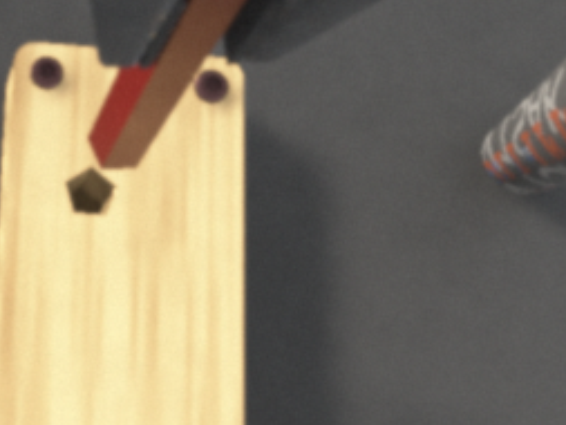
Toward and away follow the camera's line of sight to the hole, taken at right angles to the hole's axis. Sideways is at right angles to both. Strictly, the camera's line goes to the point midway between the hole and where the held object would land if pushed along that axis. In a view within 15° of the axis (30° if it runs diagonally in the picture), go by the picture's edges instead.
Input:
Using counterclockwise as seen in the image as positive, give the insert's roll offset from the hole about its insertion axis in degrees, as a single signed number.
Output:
7.3

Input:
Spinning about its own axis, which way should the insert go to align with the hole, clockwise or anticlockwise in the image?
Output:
It should go clockwise.

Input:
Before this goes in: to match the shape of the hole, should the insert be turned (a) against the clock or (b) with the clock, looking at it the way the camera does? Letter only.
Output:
b

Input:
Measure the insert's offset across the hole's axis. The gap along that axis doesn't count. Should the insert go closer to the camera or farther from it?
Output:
Closer

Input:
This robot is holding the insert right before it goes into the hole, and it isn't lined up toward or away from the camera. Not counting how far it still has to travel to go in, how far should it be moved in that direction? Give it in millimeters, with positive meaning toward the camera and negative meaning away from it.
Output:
+1 mm
